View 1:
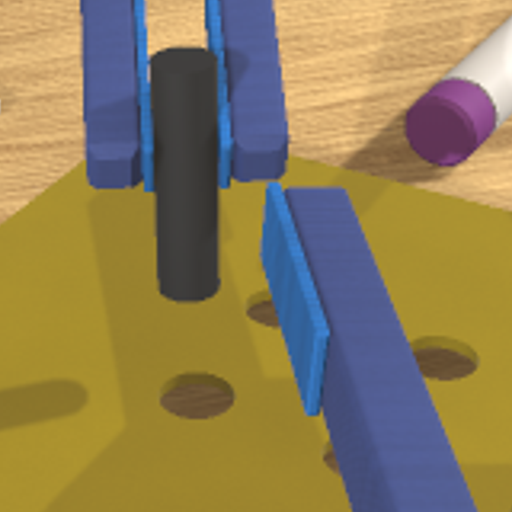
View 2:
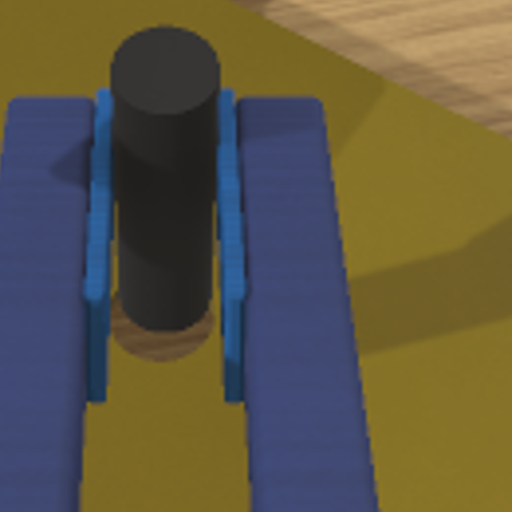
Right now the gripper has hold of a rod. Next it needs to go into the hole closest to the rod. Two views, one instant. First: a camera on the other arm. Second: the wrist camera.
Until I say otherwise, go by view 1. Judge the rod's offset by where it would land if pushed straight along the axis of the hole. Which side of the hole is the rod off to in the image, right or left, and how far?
Left, 1.0 mm
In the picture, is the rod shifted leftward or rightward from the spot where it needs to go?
It's shifted leftward.
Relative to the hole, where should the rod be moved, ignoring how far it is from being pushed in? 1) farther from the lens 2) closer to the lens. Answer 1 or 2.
2
